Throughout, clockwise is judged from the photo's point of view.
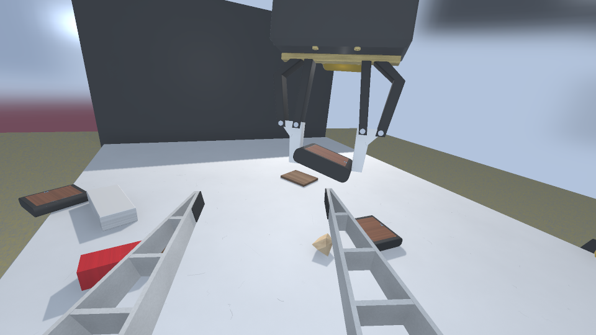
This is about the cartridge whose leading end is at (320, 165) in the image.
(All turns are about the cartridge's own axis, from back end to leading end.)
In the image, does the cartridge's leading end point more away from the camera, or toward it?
toward

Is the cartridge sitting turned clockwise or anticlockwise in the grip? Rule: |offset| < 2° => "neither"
clockwise
